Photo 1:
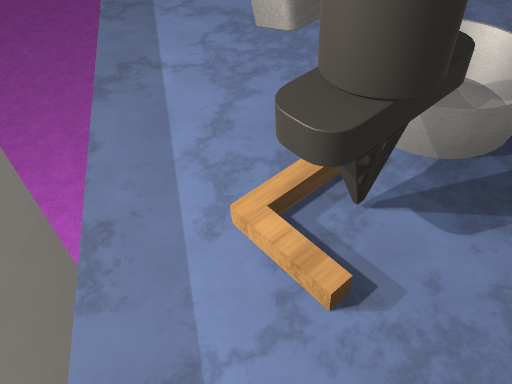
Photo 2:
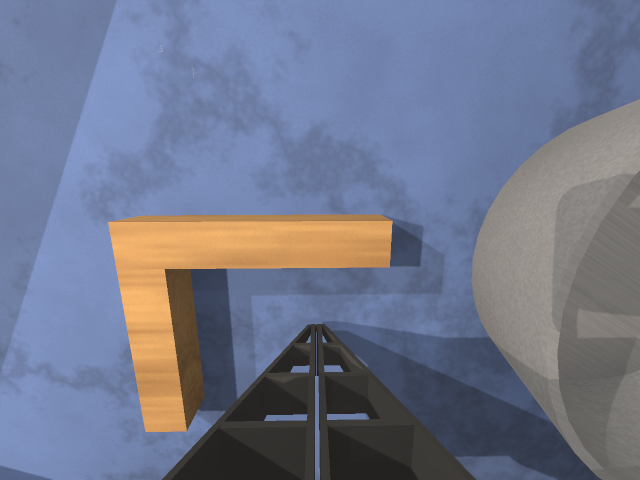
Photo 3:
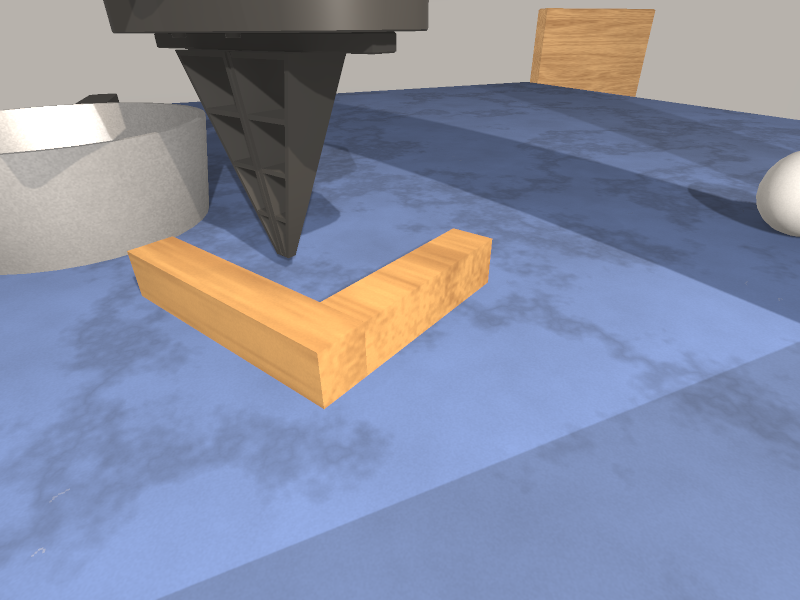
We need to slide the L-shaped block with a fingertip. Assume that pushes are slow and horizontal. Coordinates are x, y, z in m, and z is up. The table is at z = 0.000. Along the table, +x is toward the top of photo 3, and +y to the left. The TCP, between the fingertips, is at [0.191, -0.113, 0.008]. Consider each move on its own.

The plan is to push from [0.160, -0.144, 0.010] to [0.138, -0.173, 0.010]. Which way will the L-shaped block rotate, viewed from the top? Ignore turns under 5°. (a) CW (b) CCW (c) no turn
a

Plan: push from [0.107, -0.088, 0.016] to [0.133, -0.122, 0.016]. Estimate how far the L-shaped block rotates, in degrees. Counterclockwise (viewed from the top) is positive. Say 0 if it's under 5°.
0

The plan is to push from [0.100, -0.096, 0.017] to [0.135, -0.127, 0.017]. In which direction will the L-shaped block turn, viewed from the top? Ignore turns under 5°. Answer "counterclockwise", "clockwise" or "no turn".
no turn
